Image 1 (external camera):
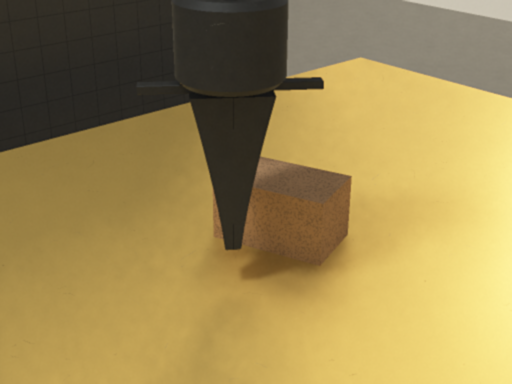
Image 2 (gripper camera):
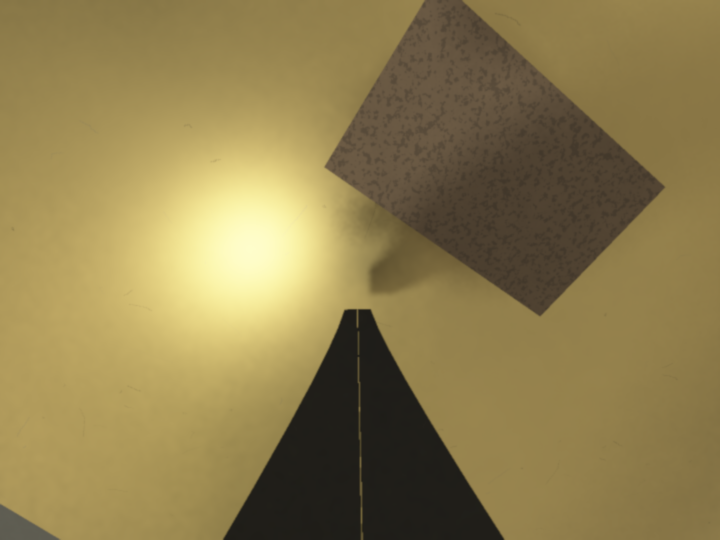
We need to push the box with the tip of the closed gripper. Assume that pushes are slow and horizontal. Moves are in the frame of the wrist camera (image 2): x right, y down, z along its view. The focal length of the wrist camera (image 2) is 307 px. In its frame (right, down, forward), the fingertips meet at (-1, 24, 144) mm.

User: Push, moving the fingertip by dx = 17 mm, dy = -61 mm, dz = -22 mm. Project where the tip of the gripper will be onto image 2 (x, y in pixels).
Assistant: (399, 176)

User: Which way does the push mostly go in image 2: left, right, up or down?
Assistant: up

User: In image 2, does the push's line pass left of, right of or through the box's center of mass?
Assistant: Left of it

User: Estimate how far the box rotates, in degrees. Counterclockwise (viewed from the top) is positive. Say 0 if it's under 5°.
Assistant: -22
